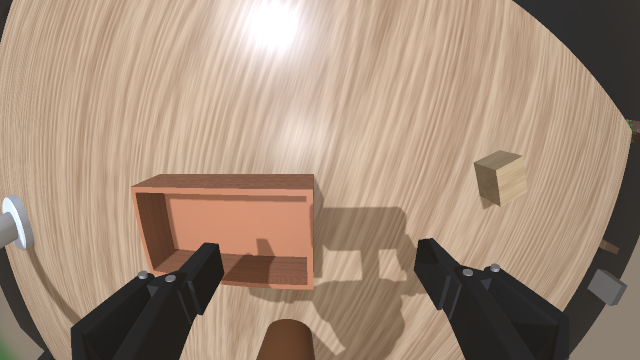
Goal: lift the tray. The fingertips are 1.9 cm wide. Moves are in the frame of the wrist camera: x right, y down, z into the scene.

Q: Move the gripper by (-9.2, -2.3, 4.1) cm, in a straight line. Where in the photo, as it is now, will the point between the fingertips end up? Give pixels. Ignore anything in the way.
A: (191, 205)

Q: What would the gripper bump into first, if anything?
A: The tray

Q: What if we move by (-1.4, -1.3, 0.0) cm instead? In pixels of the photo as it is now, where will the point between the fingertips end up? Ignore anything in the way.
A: (291, 236)

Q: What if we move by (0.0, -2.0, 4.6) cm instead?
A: (319, 211)

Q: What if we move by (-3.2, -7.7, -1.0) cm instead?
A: (251, 105)

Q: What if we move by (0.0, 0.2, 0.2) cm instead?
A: (318, 263)
